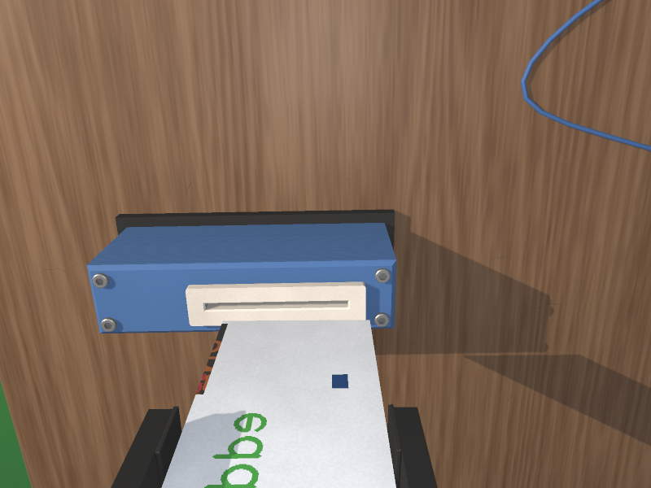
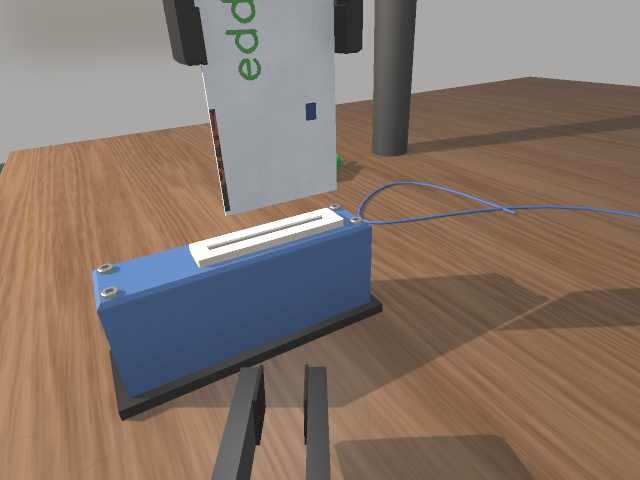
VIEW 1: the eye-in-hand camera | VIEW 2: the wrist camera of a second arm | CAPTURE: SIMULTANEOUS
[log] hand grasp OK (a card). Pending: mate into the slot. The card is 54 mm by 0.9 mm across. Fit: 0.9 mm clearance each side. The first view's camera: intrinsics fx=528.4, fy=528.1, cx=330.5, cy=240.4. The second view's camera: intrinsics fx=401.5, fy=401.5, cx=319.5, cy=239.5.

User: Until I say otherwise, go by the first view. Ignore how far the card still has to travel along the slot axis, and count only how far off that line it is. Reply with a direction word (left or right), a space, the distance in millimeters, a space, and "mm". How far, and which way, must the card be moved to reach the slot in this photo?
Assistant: left 8.2 mm
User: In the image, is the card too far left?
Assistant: No
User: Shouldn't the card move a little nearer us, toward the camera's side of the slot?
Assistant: No
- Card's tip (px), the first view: x=296, y=321
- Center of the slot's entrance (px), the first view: x=276, y=306
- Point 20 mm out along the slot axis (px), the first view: x=271, y=332
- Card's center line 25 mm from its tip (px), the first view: x=292, y=359
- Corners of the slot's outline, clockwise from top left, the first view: x=204, y=304, x=348, y=301, x=348, y=307, x=205, y=310
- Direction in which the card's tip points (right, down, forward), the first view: [-0.01, -0.36, 0.93]
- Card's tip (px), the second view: x=284, y=202
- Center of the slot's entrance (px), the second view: x=269, y=231
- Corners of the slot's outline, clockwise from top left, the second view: x=208, y=246, x=321, y=215, x=324, y=217, x=209, y=249
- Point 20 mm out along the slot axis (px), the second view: x=265, y=189
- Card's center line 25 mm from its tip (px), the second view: x=279, y=146
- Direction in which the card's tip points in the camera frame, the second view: [0.04, 0.88, 0.48]
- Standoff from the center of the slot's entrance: 12.2 mm
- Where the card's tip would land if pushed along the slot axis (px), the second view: x=286, y=226
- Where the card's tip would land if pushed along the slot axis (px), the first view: x=298, y=305
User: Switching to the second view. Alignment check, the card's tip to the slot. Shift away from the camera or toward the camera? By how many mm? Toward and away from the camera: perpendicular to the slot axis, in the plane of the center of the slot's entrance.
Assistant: 3.2 mm toward
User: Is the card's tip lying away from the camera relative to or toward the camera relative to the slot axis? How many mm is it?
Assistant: 3.2 mm away
